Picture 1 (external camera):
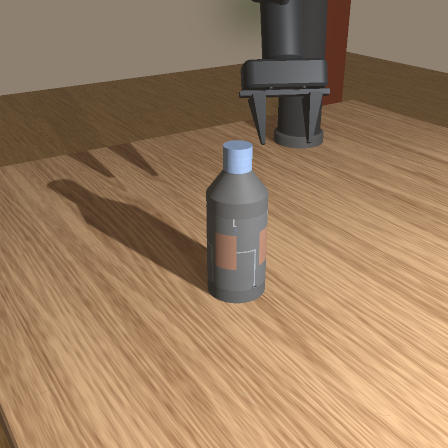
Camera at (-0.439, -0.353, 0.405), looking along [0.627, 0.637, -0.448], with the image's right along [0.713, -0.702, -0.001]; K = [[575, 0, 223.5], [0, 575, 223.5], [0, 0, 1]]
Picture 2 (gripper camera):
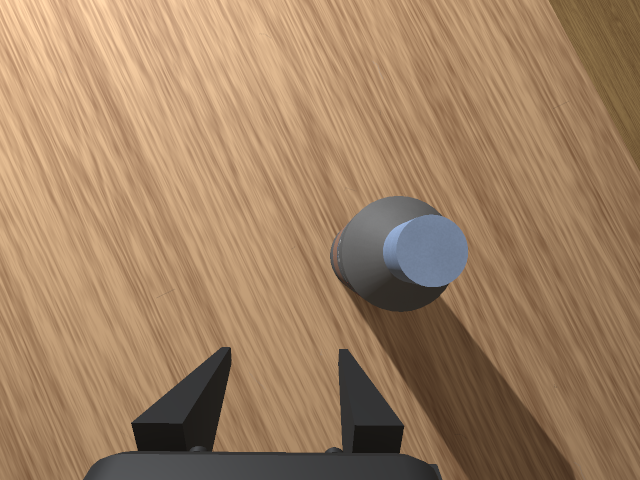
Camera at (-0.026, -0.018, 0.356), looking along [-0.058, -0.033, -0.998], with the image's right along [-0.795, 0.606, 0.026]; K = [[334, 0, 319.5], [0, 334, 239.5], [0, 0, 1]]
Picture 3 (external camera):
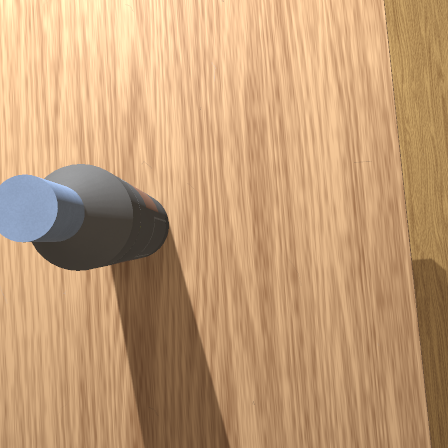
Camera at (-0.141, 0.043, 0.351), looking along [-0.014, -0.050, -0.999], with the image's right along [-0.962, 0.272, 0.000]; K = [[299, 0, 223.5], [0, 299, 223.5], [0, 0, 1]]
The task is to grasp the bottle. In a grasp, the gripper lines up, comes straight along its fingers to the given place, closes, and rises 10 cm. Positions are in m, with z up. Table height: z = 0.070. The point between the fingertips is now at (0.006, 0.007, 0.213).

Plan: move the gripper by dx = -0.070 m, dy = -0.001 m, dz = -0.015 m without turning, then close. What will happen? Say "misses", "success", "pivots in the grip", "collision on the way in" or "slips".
success

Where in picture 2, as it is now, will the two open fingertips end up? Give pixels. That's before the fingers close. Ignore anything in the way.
(357, 252) and (450, 255)

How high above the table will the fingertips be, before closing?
0.128 m
